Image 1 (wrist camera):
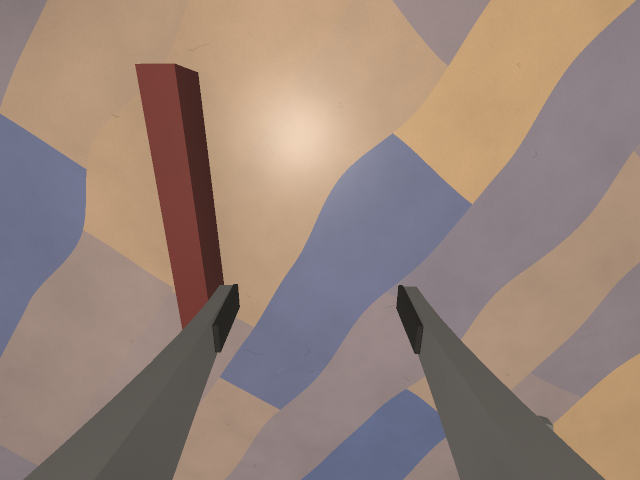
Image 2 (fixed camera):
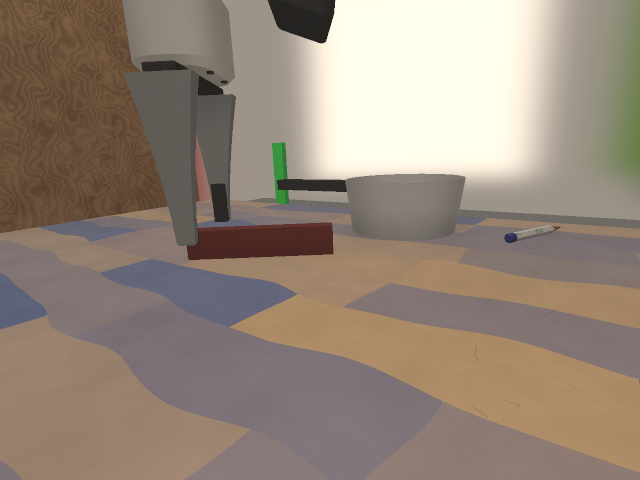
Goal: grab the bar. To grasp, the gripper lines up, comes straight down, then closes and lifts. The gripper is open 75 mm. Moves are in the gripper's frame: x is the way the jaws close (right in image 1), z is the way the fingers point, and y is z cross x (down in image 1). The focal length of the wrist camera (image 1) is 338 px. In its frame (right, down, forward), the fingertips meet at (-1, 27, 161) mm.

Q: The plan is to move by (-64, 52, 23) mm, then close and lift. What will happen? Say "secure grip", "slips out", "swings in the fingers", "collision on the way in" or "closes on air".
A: closes on air

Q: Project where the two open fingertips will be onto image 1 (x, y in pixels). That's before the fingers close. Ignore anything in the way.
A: (145, 354) and (272, 355)

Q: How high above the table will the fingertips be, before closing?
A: 18 mm
